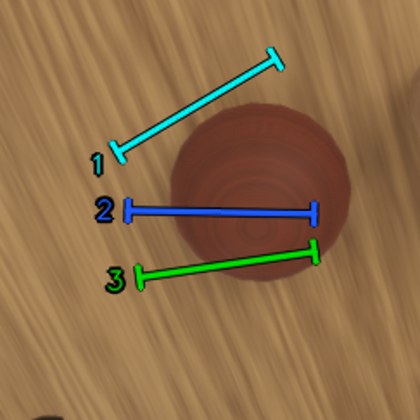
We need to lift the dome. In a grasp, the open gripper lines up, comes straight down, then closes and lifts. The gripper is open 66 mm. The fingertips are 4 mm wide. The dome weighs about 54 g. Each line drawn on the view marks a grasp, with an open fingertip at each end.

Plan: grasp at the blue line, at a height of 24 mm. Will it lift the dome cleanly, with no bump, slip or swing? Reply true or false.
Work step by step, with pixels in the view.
Open fingertips: (128, 210) and (314, 214)
Way in: a finger hits the dome at (315, 216).
Answer: false
